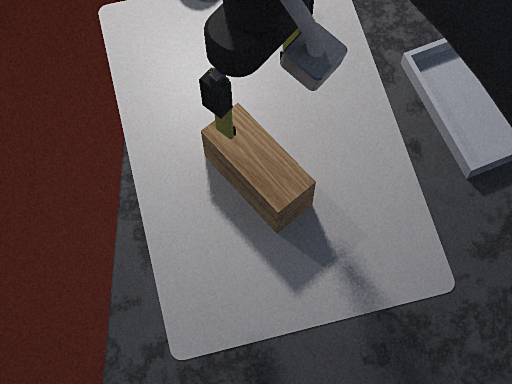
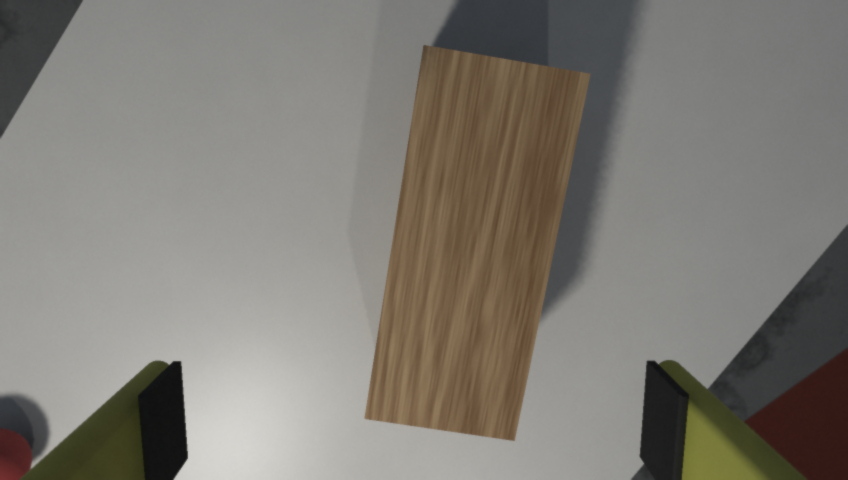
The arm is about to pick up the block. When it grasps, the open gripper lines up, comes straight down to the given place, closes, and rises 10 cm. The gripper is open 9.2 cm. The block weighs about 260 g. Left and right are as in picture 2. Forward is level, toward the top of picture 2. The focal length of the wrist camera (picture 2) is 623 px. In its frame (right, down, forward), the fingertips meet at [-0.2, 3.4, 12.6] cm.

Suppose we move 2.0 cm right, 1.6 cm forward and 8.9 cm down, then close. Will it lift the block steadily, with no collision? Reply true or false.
true
